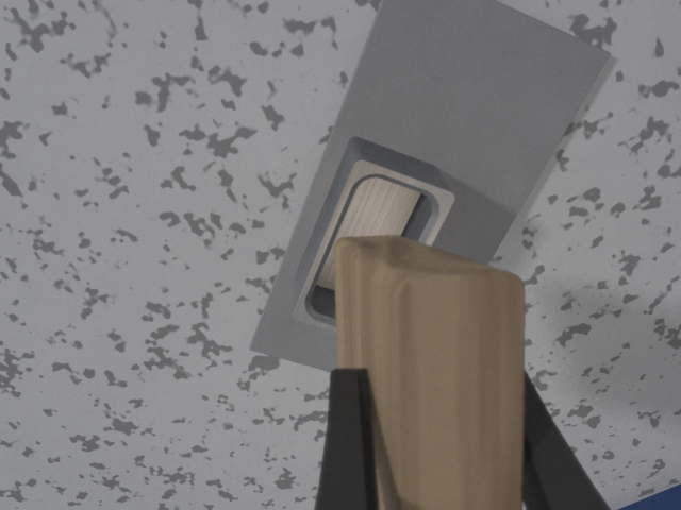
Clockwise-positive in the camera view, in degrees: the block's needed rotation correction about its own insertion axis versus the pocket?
21.1°
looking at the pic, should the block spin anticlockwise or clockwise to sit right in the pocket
clockwise
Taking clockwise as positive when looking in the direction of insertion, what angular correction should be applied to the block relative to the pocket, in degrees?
21.1°
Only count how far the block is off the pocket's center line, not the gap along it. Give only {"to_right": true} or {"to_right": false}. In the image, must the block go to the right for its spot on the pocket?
{"to_right": true}
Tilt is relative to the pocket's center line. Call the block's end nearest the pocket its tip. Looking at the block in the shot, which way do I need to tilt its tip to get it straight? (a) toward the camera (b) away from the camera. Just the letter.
a
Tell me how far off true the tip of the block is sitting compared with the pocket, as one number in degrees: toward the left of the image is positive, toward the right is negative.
9.1°
